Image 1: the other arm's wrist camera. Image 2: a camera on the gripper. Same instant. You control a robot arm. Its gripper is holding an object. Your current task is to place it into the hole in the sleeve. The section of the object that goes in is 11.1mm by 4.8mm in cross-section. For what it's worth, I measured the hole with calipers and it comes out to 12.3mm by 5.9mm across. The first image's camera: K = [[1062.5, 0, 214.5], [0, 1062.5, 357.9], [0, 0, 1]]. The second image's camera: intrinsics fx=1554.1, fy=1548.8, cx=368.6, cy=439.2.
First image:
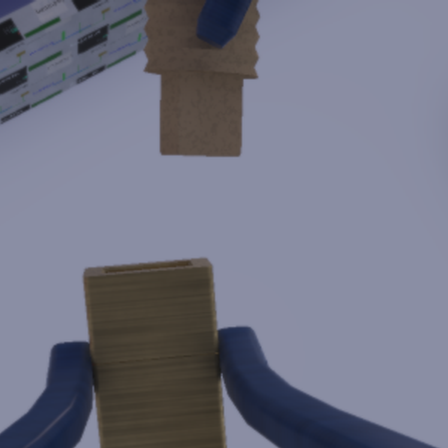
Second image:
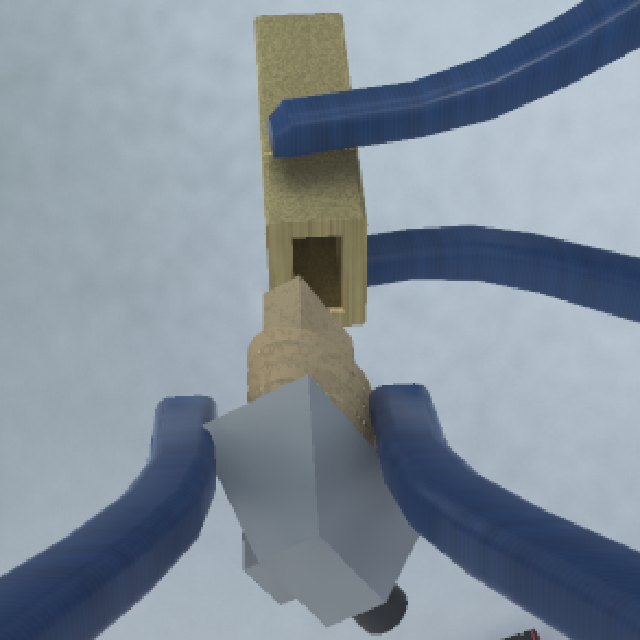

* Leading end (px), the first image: [200, 155]
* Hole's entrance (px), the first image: [146, 266]
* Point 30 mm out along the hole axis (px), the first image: [127, 53]
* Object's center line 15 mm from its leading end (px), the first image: [202, 48]
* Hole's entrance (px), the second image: [317, 276]
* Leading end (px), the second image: [308, 314]
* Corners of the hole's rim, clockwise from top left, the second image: [292, 240], [342, 238], [342, 309], [294, 312]
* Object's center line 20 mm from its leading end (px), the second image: [315, 442]
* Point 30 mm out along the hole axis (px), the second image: [334, 469]
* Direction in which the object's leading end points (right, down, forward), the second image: [-0.06, -0.71, 0.70]
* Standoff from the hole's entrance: 15.1 mm
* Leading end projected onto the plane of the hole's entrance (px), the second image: [300, 221]
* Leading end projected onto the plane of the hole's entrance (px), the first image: [208, 260]

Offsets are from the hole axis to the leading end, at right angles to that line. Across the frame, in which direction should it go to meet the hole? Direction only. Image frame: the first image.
left

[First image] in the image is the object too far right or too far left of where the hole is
too far right

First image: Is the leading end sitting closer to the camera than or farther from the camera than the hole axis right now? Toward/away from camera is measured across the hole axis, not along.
Farther

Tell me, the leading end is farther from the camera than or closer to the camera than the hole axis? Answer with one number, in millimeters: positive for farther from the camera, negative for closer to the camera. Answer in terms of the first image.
2.3

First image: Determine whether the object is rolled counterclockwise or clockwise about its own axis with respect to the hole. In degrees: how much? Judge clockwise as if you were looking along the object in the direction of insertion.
31° counterclockwise

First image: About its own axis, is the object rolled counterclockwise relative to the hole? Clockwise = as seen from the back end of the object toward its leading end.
Yes

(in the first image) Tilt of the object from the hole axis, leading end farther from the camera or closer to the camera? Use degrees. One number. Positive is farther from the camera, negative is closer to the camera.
-1

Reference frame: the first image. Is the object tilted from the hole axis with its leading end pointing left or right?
Left

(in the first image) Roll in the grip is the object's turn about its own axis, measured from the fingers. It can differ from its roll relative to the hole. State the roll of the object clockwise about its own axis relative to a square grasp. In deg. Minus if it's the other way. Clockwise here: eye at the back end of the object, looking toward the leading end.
-31

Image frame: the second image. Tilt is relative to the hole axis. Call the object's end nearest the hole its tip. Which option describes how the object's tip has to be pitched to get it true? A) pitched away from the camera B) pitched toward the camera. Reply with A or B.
B

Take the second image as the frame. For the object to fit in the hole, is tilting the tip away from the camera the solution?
No

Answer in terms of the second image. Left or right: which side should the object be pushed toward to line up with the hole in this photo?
right

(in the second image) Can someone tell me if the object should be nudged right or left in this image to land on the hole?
It should be nudged right.
